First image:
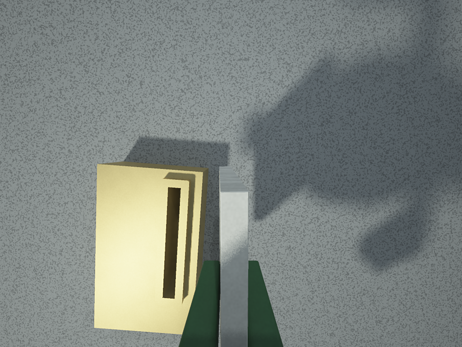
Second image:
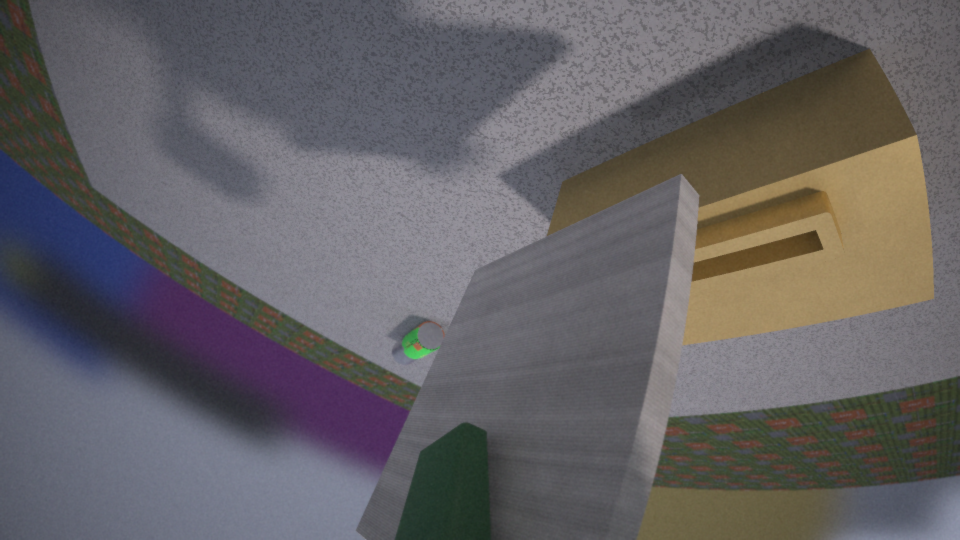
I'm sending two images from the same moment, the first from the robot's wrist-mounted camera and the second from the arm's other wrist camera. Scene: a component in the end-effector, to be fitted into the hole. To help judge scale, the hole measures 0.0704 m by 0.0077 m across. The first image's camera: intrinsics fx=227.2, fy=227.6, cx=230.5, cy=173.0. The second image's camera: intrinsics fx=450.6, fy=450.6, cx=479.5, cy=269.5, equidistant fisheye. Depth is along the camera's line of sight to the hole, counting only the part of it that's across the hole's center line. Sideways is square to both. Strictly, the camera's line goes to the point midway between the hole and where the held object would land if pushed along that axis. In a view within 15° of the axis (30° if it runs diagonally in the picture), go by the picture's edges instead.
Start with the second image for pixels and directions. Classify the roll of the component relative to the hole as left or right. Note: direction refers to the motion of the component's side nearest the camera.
Left
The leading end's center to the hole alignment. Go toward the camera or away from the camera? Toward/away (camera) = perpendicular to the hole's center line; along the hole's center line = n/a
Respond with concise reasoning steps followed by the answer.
The second image: leading end at (566, 238), hole at (692, 272)
The first image: leading end at (224, 226), hole at (171, 244)
Let g be the gap along the axis, d the offset away from the second image's camera, and s the offset to the right in the second image
s ≈ -32.5 mm
In the second image it looks -5.5 mm out along the axis: 0.83 g + 0.55 d + 0.09 s = -5.5
In the first image it looks 20.0 mm across the axis (right is positive): -0.99 d - 0.17 s = 20.0
Solving: g = 6.6 mm, d = -14.6 mm
Answer: Away
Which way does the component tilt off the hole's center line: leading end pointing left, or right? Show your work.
Leading end at (566, 238)
30 mm back along its center line: (526, 352)
If it were straight, that would be at (532, 356)
The difference has a component of 6.0 px left
At about 4.87 px/mm, that's 6.0 / 4.87 = 1.2 mm
Its rear end leans asin(1.2 / 30) = 2° that way, so its leading end points right
Answer: Right
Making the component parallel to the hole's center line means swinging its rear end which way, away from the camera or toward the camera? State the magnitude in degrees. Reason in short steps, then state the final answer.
Leading end at (566, 238)
30 mm back along its center line: (526, 352)
If it were straight, that would be at (532, 356)
The difference has a component of 2.7 px toward the camera
At about 1.94 px/mm, that's 2.7 / 1.94 = 1.4 mm
Its rear end leans asin(1.4 / 30) = 3° that way, so its leading end points away from the camera
Answer: Away, 3 degrees
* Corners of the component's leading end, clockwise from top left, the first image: (219, 166), (230, 166), (230, 282), (219, 283)
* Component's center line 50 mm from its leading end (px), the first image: (228, 272)
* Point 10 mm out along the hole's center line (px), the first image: (166, 251)
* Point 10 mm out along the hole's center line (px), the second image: (689, 305)
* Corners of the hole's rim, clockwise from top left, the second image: (582, 289), (815, 229), (823, 249), (597, 302)
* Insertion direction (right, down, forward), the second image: [0.31, -0.82, 0.48]
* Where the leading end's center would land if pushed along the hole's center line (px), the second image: (571, 217)
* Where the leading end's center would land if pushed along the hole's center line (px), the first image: (225, 222)
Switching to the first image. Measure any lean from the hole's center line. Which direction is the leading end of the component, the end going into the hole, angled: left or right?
left
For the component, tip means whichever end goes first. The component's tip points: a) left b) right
a
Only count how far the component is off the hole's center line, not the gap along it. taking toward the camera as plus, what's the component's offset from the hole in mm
+25.3 mm
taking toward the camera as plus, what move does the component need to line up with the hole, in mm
-25.3 mm
